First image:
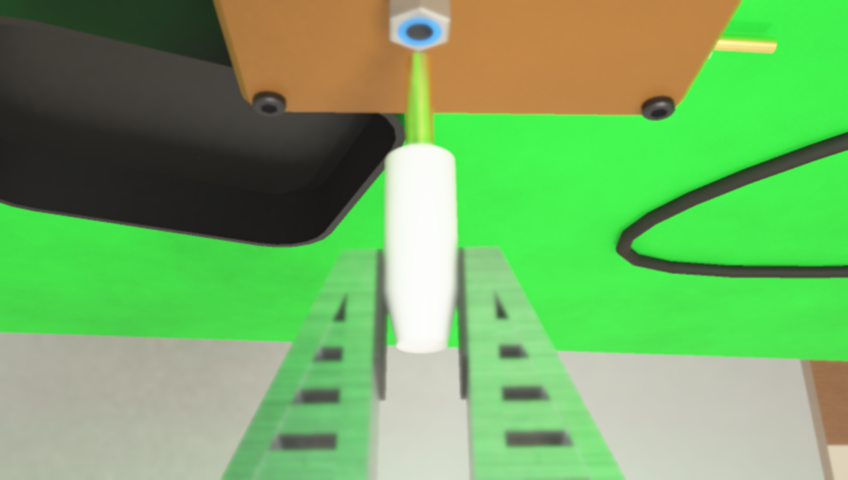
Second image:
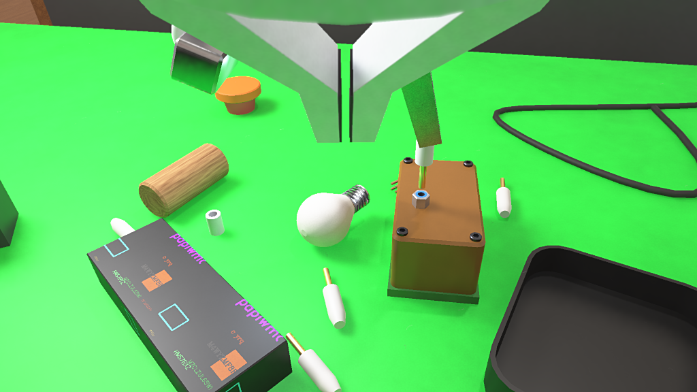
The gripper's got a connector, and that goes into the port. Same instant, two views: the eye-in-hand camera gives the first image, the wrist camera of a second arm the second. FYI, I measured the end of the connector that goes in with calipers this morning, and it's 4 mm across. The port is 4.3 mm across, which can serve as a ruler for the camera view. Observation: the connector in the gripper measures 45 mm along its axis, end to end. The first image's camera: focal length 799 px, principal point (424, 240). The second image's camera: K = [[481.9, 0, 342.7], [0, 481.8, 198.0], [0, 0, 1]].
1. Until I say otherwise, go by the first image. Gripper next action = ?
It's lined up and straight, so push it straight in.
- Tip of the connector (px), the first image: (419, 57)
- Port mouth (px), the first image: (419, 32)
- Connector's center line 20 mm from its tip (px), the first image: (420, 175)
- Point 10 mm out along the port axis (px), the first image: (420, 87)
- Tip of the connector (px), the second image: (421, 187)
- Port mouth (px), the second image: (421, 194)
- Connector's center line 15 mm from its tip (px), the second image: (423, 166)
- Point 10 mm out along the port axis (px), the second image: (422, 180)
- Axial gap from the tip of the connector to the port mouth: 4.7 mm
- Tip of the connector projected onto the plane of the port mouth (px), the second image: (421, 194)
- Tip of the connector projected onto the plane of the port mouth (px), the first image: (418, 31)
